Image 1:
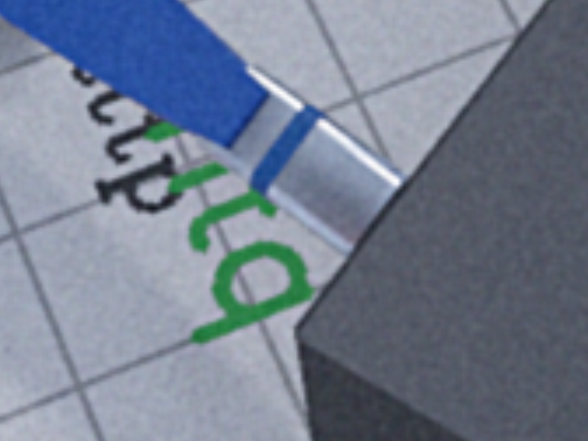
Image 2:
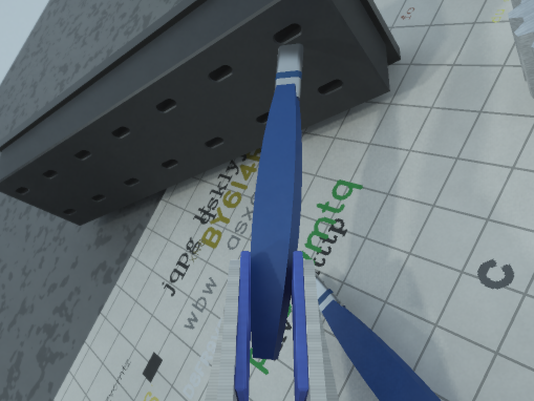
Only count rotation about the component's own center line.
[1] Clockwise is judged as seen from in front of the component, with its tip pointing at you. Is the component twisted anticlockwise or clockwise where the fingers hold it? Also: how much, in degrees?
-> 16.4 degrees clockwise
